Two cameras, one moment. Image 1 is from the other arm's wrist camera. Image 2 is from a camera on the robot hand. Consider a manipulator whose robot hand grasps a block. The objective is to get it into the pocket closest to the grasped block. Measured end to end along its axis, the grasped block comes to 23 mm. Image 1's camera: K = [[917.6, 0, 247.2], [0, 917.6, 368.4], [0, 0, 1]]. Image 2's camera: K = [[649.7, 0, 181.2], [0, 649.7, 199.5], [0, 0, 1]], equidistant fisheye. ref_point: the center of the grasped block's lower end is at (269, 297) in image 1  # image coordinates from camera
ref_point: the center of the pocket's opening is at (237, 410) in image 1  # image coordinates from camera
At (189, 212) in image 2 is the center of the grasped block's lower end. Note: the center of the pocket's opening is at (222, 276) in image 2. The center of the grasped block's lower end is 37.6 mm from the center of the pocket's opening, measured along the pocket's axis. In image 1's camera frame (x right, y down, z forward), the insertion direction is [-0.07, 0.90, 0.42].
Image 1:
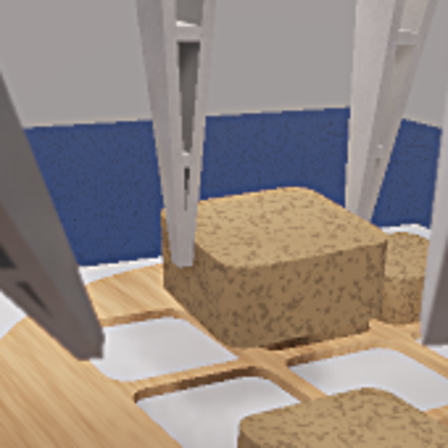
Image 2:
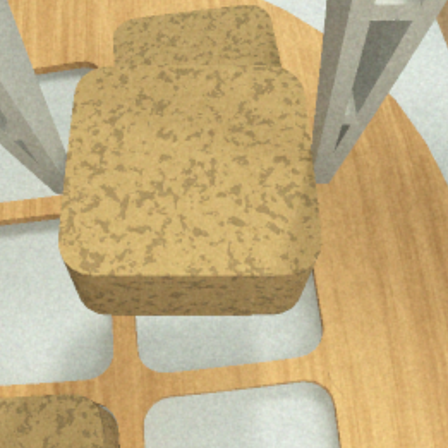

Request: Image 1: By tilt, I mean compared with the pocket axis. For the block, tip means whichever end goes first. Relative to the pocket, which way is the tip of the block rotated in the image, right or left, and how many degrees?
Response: Right, 3 degrees
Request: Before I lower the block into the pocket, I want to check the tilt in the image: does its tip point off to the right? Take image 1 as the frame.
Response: Yes
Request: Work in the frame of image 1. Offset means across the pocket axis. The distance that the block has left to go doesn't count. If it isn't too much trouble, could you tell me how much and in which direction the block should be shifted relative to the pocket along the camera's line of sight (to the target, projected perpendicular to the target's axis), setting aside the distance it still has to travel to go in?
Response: 0.9 mm toward the camera
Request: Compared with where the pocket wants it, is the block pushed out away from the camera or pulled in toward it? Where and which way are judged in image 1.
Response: Pushed out
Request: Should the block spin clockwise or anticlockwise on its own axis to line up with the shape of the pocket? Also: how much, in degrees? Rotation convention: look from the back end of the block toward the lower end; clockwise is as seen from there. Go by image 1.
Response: Anticlockwise, 5°
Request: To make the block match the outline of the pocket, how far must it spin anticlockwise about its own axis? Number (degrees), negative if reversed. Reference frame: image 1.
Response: 5
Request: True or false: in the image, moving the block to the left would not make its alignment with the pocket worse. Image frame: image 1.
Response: True
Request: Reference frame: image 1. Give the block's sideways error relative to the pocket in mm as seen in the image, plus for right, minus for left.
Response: +6.9 mm
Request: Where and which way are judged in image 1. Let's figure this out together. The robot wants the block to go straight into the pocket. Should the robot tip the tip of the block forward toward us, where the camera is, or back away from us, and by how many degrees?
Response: Forward toward us, 5 degrees.
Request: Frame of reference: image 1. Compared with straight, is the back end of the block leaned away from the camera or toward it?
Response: Toward the camera
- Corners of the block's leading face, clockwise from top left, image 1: (155, 280), (300, 253), (390, 315), (230, 353)
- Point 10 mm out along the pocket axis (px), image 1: (239, 381)
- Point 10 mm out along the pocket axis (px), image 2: (221, 264)
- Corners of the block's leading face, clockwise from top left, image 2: (90, 125), (288, 124), (305, 314), (74, 314)
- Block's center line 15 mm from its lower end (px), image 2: (189, 180)
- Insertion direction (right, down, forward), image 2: [0.09, 0.44, 0.89]
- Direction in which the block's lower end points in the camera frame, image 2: [0.01, 0.49, 0.87]
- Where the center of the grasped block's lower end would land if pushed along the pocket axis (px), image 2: (200, 268)
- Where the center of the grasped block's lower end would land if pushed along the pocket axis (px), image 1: (259, 411)
